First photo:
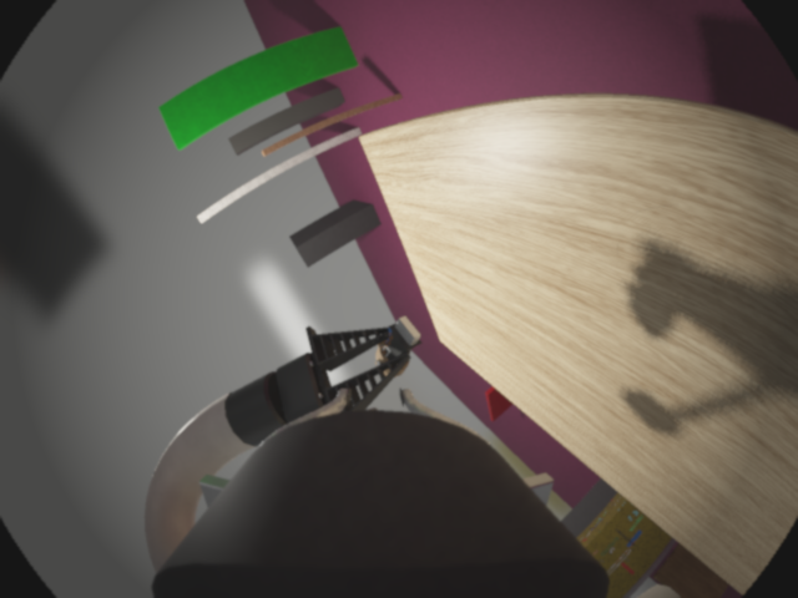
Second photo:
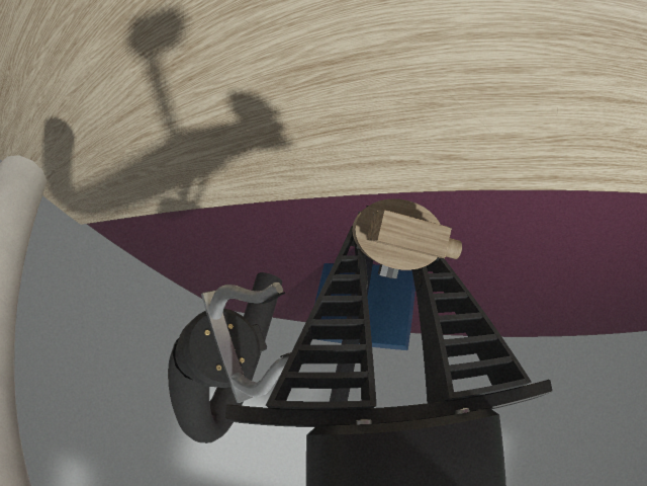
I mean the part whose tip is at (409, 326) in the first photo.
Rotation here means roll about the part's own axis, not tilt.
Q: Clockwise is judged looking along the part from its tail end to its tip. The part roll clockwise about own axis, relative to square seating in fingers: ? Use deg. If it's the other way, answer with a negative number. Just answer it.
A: 13

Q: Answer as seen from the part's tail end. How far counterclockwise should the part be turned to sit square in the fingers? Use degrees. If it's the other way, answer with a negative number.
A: 13

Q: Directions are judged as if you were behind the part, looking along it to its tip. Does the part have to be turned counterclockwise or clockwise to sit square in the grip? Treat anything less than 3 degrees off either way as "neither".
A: Counterclockwise

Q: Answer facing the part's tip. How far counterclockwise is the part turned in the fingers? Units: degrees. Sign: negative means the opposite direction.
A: 13
